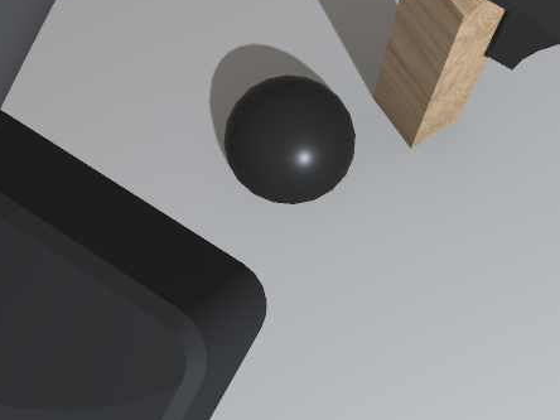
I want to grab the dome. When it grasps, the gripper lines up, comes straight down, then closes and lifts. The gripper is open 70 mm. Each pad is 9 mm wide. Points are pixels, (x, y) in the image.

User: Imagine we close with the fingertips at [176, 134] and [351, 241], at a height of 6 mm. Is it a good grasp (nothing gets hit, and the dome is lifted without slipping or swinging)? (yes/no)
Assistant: no
